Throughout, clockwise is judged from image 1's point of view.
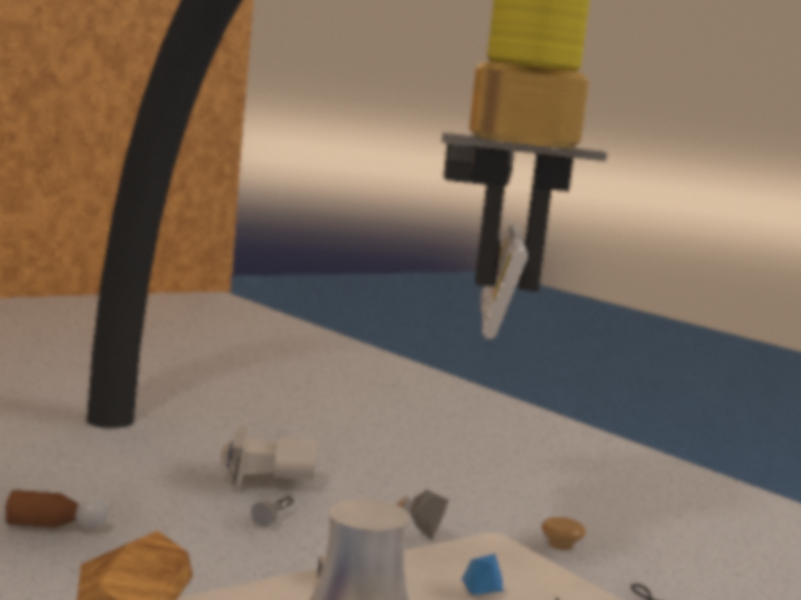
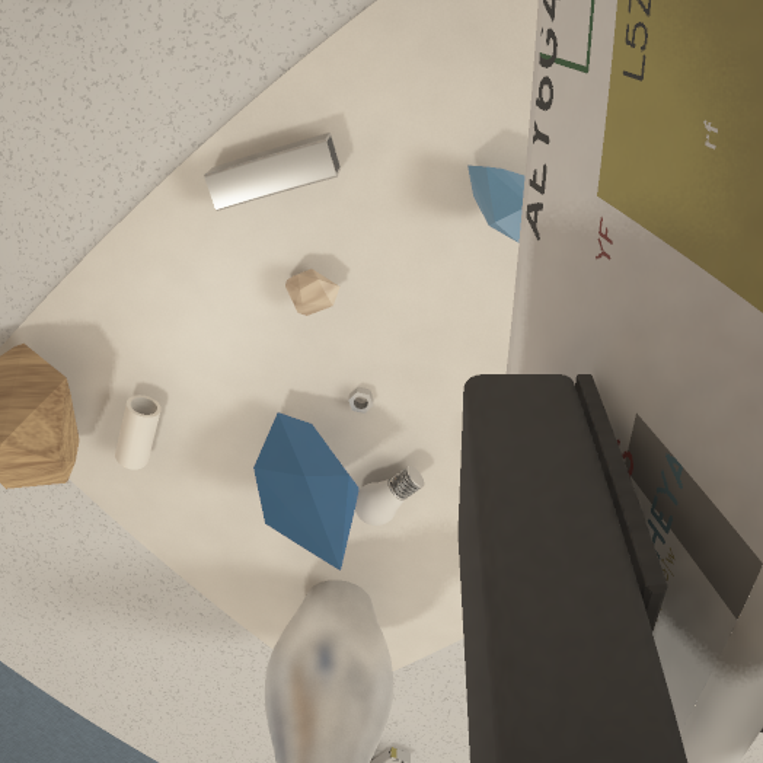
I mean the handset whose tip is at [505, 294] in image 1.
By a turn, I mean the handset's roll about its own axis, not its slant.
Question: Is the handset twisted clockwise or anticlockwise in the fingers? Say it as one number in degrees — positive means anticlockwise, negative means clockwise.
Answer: -15

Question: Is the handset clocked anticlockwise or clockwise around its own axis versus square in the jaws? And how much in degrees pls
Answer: 15 deg clockwise
